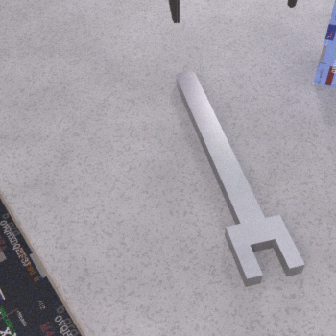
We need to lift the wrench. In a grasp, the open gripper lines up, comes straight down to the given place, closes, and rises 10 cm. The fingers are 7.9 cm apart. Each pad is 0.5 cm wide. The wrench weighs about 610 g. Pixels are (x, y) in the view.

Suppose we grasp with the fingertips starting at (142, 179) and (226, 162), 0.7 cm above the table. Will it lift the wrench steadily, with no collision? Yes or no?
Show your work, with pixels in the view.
Way in: a finger hits the wrench at (226, 157).
Answer: No
